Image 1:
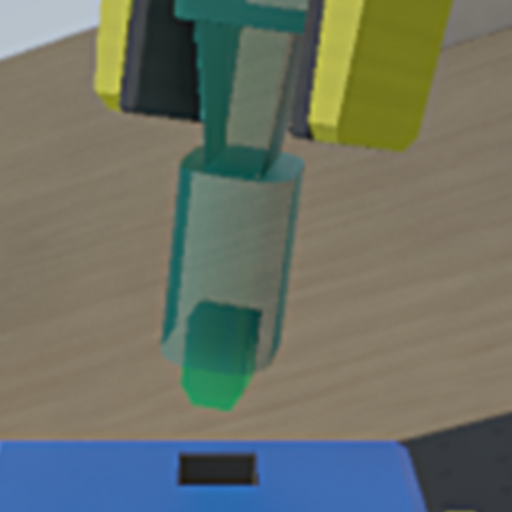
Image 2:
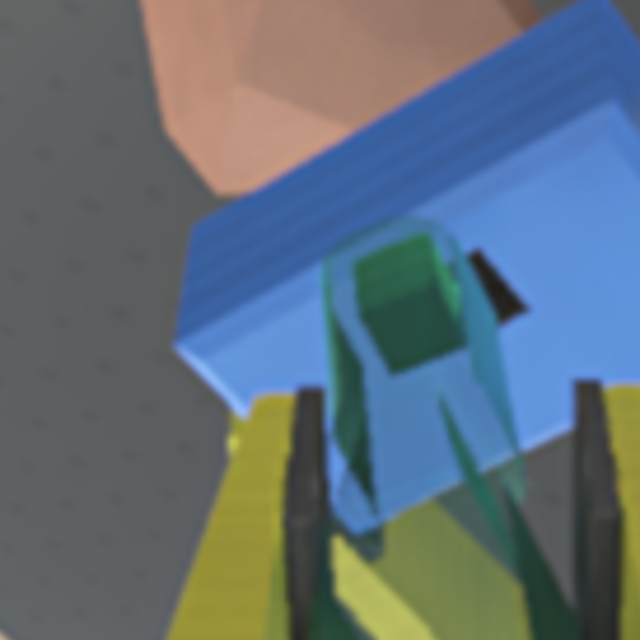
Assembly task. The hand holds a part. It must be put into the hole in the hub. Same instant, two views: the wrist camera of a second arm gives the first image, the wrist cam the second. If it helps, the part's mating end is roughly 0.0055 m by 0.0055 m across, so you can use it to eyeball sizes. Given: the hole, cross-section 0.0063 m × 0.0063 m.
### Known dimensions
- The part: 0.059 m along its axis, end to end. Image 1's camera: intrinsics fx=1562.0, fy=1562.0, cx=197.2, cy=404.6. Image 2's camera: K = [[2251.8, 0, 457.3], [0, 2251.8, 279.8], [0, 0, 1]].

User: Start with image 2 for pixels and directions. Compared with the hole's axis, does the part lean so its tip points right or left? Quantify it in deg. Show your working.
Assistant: Tip at (404, 261)
30 mm back along its center line: (442, 553)
If it were straight, that would be at (396, 579)
The difference has a component of 45.9 px right
At about 17.79 px/mm, that's 45.9 / 17.79 = 2.6 mm
Its back end leans asin(2.6 / 30) = 5° that way, so its tip points left
So: left, 5°
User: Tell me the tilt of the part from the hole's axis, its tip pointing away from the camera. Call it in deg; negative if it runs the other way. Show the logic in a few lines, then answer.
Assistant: If it were straight, the part would be seen about 37° from end-on
It's seen about 33° from end-on
Its back end leans 37 - 33 = 4° toward the camera, so its tip points away from the camera
So: 4
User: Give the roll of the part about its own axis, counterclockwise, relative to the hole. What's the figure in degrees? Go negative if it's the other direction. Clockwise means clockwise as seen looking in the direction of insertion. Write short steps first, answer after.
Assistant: Across its tip, its midline runs from (381, 270) to (427, 252)
Matched to the hole, that would run from (384, 274) to (425, 248)
So it's rolled about 12° clockwise
So: -12
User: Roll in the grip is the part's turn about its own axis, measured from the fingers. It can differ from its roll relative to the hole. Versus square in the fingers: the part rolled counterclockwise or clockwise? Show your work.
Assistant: Across its tip, its midline runs from (381, 270) to (427, 252)
Square in the fingers, that would run from (379, 262) to (429, 259)
So it's rolled about 21° counterclockwise
So: counterclockwise
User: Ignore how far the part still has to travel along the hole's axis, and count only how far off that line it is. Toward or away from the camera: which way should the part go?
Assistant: Away from the camera
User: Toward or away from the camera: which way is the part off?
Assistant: Toward the camera
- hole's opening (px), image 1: (217, 468)
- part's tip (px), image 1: (214, 402)
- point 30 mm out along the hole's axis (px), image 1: (219, 109)
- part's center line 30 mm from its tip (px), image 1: (256, 55)
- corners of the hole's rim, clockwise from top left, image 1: (180, 453), (253, 453), (256, 484), (179, 484)
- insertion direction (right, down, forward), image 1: [0.00, 0.93, 0.37]
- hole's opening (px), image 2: (466, 300)
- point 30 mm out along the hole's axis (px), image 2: (469, 611)
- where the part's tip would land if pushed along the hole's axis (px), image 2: (405, 233)
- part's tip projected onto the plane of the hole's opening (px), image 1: (214, 436)
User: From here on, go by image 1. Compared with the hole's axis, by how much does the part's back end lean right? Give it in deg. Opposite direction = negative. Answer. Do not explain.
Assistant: 6
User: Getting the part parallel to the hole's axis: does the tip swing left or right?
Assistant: right
